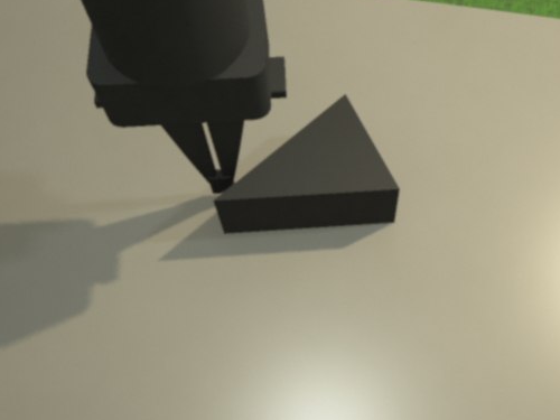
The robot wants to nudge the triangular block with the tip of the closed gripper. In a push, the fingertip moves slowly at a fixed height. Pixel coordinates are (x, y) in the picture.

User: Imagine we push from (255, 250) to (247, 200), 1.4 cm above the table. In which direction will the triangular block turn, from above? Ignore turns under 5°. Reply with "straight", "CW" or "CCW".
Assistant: CW
